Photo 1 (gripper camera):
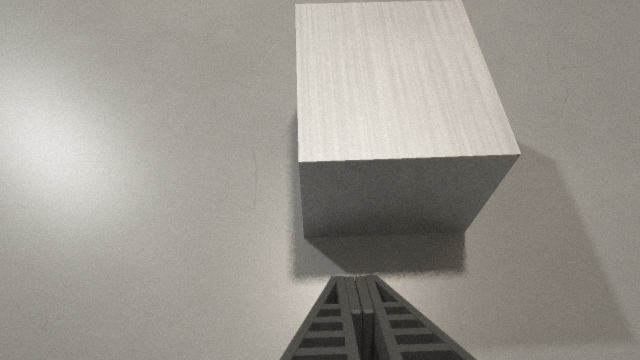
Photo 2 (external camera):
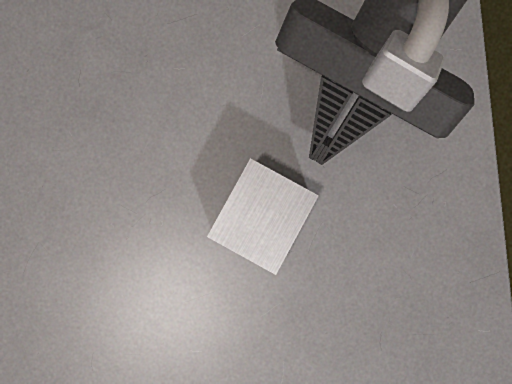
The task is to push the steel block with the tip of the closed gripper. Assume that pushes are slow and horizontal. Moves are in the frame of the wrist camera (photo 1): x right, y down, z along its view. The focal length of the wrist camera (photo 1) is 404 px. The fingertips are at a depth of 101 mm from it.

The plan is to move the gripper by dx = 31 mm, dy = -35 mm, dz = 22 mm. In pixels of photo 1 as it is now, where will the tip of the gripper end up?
[449, 166]

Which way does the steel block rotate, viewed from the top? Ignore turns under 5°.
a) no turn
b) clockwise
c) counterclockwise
c
